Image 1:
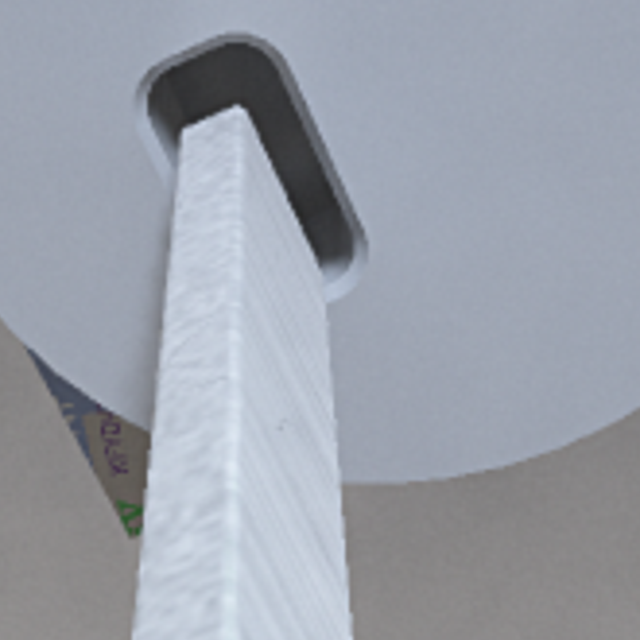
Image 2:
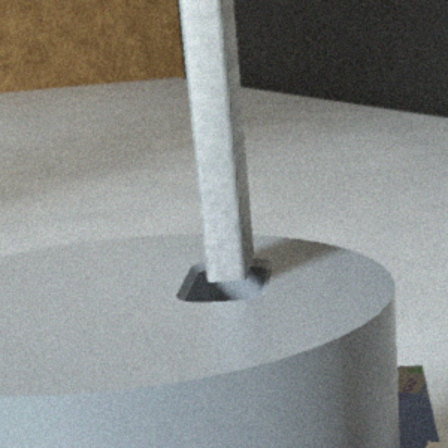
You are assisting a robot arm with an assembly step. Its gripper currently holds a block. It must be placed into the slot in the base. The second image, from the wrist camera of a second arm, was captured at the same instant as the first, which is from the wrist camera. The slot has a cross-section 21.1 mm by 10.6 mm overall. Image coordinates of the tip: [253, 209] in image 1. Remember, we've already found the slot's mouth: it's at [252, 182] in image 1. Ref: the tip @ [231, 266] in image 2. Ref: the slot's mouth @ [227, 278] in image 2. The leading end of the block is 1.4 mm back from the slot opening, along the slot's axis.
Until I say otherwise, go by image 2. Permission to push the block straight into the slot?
Yes. It's lined up and straight, so push it straight in.
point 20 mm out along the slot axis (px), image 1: [252, 279]
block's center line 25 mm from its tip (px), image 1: [253, 338]
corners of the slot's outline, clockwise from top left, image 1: [130, 88], [258, 31], [369, 272], [246, 324]
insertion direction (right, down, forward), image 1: [0.00, -0.47, 0.88]
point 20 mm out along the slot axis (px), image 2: [213, 137]
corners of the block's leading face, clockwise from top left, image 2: [219, 254], [254, 252], [245, 280], [206, 282]
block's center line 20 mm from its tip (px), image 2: [218, 125]
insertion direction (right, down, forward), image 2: [0.05, 0.93, 0.37]
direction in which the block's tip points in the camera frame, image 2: [0.05, 0.93, 0.37]
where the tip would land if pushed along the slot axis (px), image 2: [232, 275]
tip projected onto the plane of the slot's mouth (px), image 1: [253, 203]
